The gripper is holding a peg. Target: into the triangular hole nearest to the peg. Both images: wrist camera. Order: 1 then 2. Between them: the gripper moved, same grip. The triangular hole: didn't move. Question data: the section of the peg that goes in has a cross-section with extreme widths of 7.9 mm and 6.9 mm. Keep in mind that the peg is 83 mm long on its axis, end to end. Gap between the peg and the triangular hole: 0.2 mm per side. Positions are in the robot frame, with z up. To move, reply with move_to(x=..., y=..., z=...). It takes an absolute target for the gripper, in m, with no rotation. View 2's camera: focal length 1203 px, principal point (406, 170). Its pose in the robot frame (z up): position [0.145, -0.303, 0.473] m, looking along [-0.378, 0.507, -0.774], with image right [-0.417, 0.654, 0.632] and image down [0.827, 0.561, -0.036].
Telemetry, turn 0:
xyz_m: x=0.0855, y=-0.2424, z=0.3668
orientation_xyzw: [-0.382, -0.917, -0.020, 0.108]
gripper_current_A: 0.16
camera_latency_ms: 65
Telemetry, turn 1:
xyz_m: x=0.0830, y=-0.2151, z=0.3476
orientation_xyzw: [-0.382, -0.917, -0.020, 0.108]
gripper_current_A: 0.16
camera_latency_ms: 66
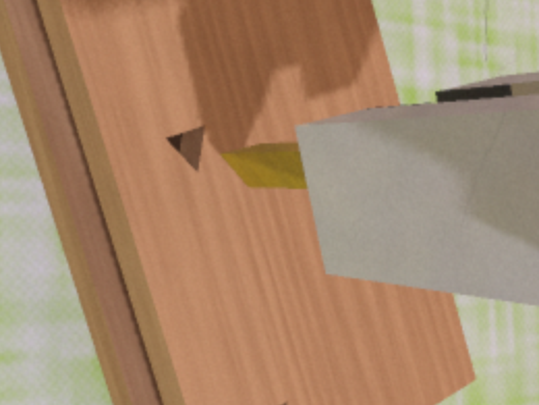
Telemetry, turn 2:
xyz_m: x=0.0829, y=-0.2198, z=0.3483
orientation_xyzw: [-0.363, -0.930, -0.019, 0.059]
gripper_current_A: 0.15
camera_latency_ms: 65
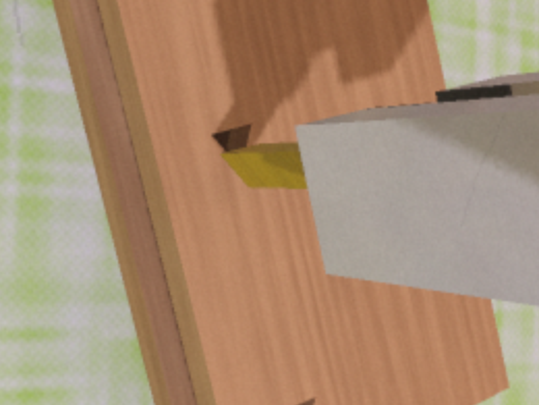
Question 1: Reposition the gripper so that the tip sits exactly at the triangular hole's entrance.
move_to(x=0.0779, y=-0.2191, z=0.3404)
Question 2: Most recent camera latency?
65 ms
